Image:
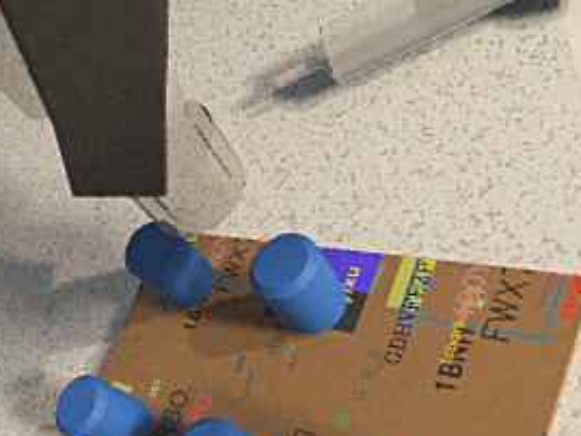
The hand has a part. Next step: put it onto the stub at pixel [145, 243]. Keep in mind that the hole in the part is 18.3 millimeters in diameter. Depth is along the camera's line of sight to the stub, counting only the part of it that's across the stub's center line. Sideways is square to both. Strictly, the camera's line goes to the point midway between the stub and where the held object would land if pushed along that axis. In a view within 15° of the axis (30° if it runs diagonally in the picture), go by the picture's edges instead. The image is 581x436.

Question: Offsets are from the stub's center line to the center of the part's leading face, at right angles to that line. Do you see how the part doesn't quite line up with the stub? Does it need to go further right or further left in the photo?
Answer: It needs to go further left.
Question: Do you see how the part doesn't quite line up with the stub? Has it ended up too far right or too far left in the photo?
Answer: It's ended up too far right.
